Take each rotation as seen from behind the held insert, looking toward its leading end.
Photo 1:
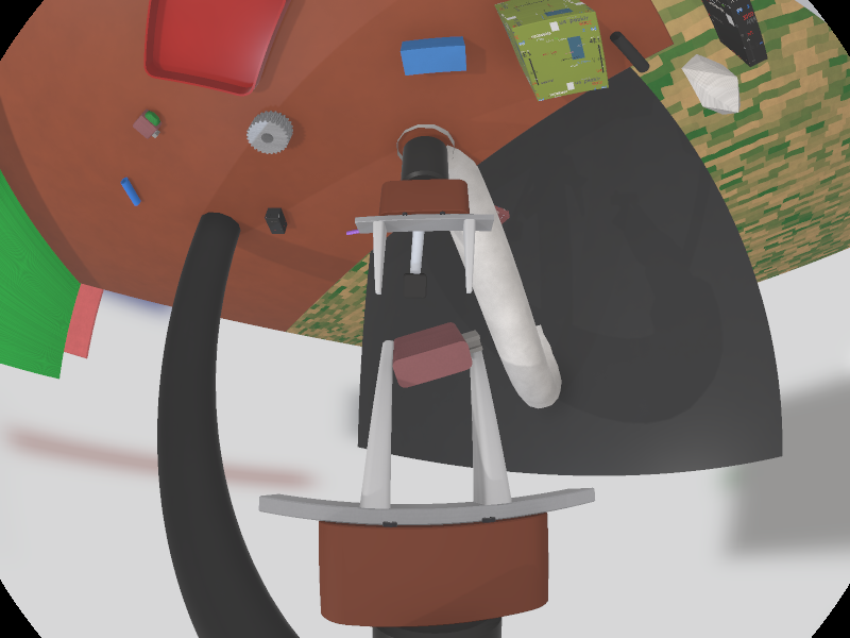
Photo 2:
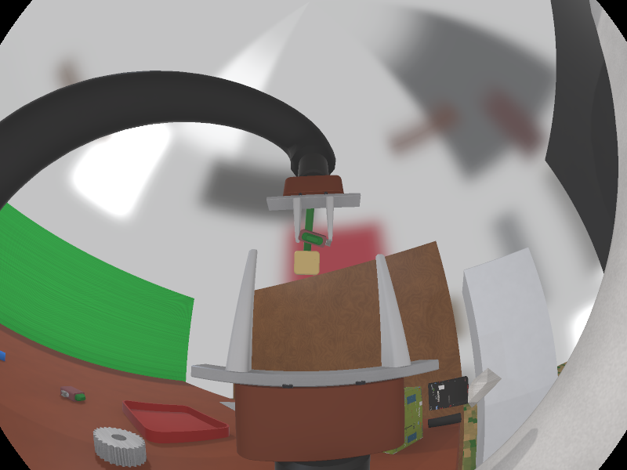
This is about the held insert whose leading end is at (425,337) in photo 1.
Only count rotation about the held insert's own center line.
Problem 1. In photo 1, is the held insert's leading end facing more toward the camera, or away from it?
away
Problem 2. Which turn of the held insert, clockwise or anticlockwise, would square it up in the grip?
clockwise
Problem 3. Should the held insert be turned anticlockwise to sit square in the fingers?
no
